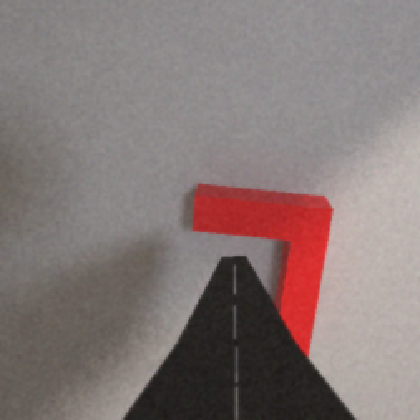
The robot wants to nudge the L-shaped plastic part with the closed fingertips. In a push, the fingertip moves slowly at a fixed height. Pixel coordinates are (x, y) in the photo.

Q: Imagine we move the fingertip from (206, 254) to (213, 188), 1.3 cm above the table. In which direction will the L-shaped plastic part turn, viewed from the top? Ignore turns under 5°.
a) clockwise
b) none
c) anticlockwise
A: a
